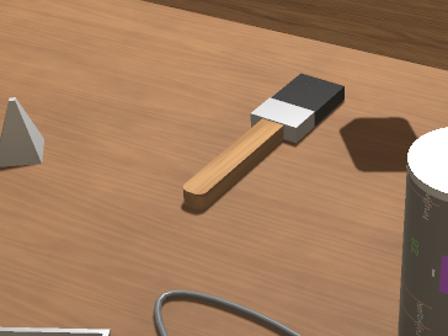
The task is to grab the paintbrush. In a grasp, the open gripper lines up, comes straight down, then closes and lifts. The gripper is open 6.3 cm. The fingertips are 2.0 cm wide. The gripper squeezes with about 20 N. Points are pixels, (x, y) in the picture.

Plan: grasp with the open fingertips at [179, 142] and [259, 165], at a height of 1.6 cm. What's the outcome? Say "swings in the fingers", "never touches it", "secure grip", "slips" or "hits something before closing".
never touches it
